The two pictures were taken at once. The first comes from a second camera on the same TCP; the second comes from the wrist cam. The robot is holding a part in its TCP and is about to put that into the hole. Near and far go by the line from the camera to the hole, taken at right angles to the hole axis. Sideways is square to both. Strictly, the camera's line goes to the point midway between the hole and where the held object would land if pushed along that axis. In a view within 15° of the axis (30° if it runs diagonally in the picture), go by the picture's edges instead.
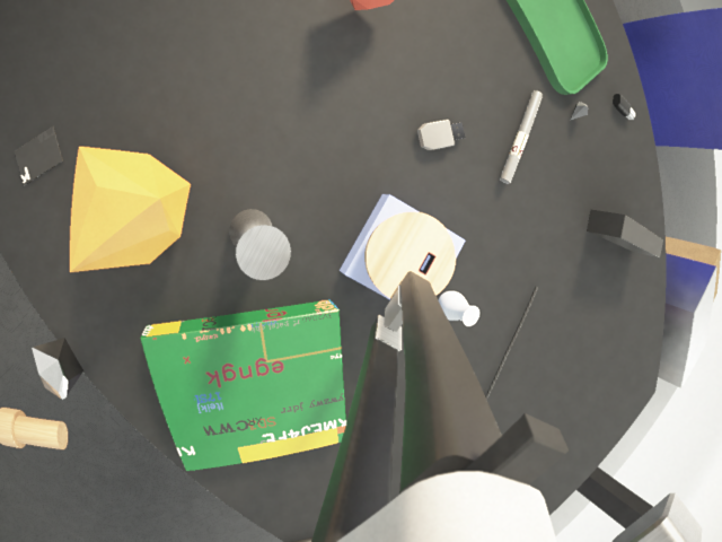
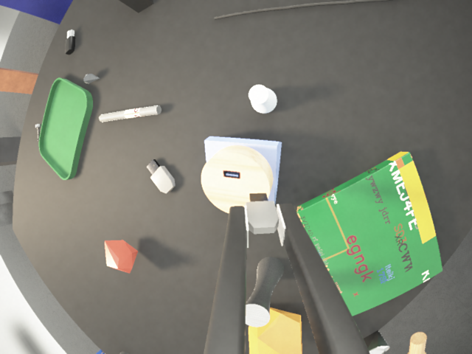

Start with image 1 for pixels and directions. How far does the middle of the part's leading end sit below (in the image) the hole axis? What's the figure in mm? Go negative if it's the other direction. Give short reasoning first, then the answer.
Tip at (399, 290), hole at (427, 263)
Gap along the axis ≈ 9.6 mm
Pushed straight in, it lands at (396, 288)
Its miss has a component of 24.8 px toward the bottom of the picture
Scale that way ≈ 1.69 px/mm
Offset = 24.8 / 1.69 = 14.7 mm
So: 14.7
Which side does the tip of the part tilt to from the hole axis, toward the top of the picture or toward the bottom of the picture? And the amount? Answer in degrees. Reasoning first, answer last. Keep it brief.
Tip at (399, 290)
30 mm back along its center line: (399, 314)
If it were straight, that would be at (410, 297)
The difference has a component of 16.8 px toward the bottom of the picture
At about 2.04 px/mm, that's 16.8 / 2.04 = 8.2 mm
Its tail end leans asin(8.2 / 30) = 16° that way, so its tip points toward the top of the picture
So: Up, 16 deg
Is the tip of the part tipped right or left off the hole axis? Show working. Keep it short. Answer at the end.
Tip at (399, 290)
30 mm back along its center line: (399, 314)
If it were straight, that would be at (410, 297)
The difference has a component of 10.0 px left
At about 2.03 px/mm, that's 10.0 / 2.03 = 4.9 mm
Its tail end leans asin(4.9 / 30) = 9° that way, so its tip points right
So: Right
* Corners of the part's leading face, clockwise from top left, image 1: (401, 279), (408, 283), (397, 300), (390, 296)
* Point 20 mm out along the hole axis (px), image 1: (436, 265)
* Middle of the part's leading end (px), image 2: (257, 195)
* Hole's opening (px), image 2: (231, 174)
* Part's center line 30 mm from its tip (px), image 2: (262, 223)
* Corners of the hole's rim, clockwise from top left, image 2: (223, 170), (239, 172), (240, 178), (223, 176)
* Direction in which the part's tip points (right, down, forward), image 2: [-0.02, -0.48, 0.88]
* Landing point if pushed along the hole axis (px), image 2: (260, 188)
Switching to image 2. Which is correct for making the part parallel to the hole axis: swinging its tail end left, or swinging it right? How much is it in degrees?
Left, 17 deg
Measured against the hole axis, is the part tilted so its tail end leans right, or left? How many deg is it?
Right, 17 deg
